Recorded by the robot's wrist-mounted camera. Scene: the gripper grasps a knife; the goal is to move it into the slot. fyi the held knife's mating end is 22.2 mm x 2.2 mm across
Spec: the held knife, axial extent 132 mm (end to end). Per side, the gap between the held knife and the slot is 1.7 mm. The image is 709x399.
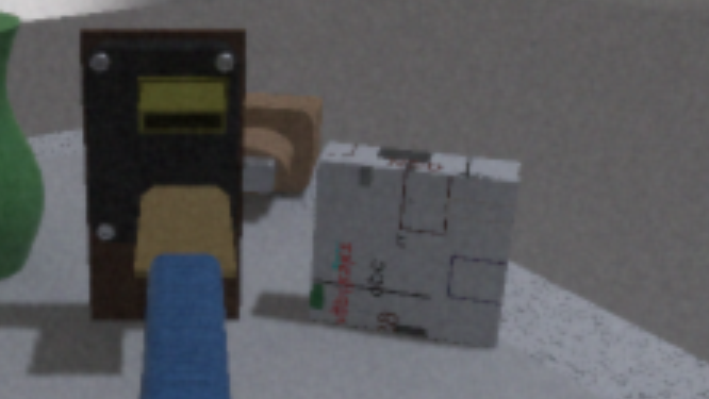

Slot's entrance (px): (182, 121)
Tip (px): (185, 188)
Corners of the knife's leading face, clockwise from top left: (154, 186), (216, 186), (216, 190), (154, 190)
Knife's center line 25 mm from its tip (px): (185, 227)
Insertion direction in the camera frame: [0.00, -0.37, 0.93]
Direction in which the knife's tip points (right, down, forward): [0.00, -0.37, 0.93]
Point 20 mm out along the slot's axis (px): (182, 142)

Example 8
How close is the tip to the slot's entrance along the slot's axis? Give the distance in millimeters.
Unclear from this far: probably 51 to 85 mm. A closer look would help.
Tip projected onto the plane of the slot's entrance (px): (185, 111)
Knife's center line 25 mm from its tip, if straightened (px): (185, 227)

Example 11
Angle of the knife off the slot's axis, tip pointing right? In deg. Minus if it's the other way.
0
